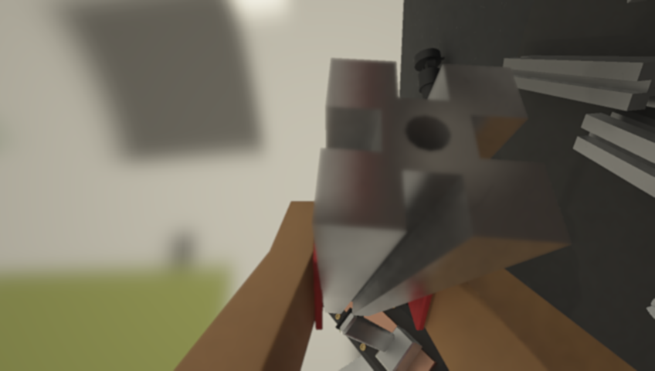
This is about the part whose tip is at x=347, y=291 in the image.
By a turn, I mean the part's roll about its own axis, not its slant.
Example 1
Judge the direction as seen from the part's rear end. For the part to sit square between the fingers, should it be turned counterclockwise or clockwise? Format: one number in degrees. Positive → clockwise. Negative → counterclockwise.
-5
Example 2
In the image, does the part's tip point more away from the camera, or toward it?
away
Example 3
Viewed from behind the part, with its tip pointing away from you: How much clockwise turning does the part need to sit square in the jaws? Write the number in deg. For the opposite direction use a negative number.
-5
